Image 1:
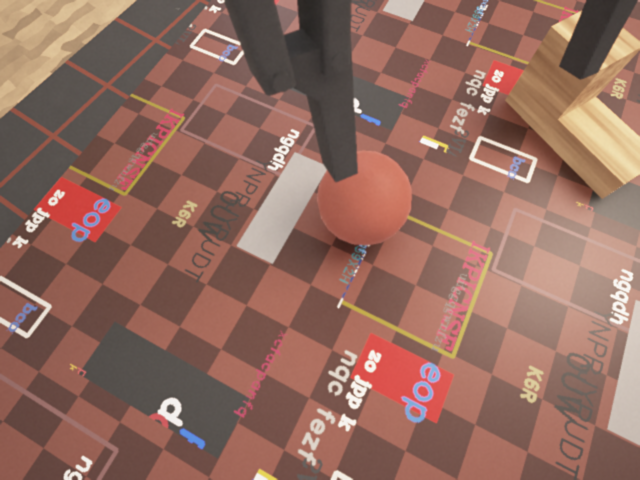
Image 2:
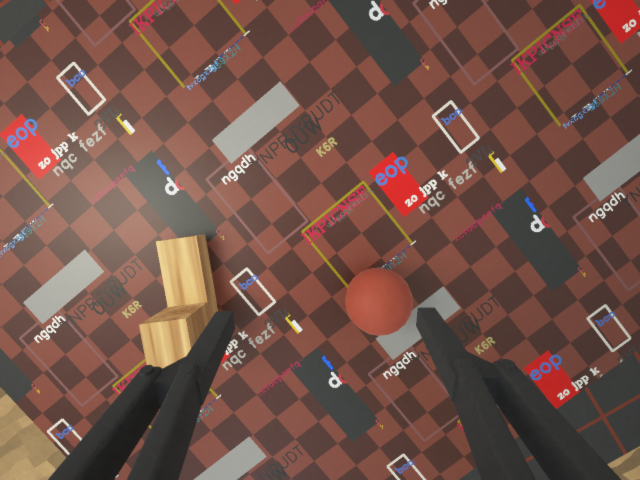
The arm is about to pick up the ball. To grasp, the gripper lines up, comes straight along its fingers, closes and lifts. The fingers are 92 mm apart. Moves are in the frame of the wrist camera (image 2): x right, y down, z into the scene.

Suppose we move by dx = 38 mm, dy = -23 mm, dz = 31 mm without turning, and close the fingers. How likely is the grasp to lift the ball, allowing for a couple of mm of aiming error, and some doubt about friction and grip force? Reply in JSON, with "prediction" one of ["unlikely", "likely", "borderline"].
{"prediction": "unlikely"}
